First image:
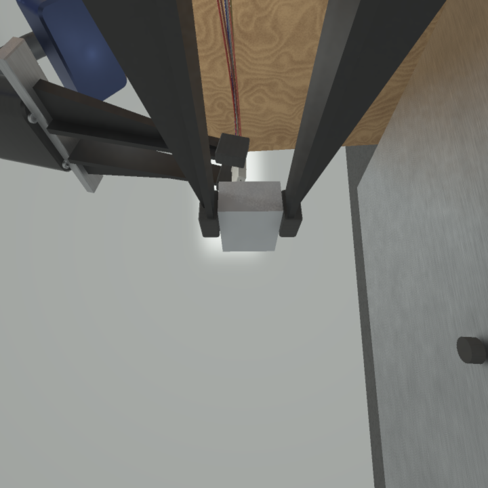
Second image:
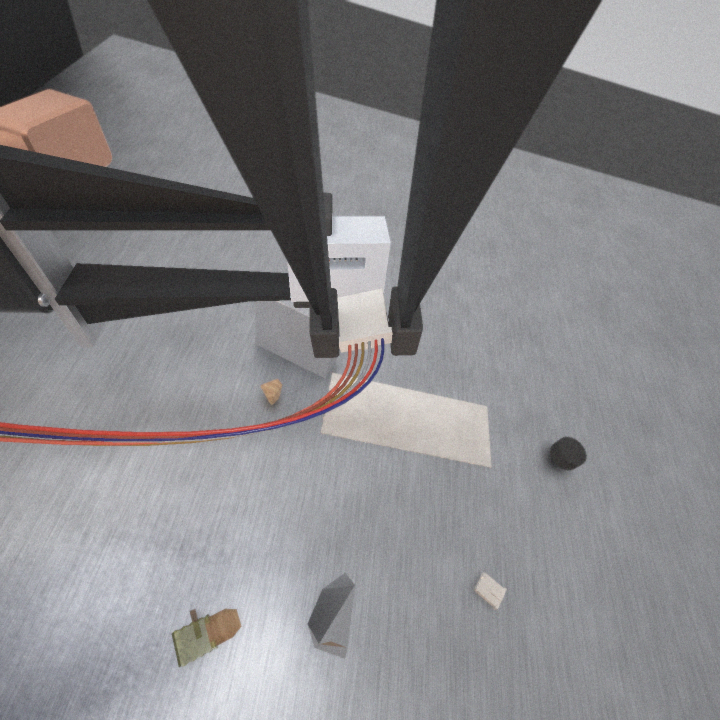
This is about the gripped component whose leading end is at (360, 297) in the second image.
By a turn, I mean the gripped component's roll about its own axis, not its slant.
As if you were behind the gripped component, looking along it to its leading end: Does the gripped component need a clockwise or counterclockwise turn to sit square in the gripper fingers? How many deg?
12 degrees clockwise
